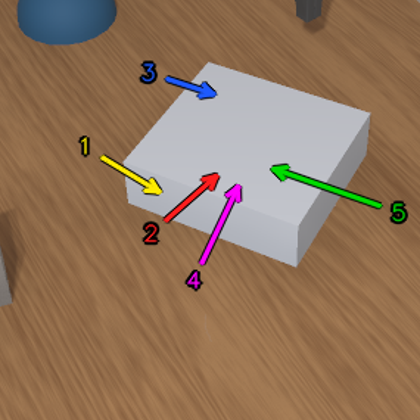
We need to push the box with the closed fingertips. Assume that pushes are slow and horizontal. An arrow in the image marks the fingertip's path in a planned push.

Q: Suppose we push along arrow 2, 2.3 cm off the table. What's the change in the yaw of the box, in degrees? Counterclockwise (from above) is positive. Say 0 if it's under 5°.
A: 0
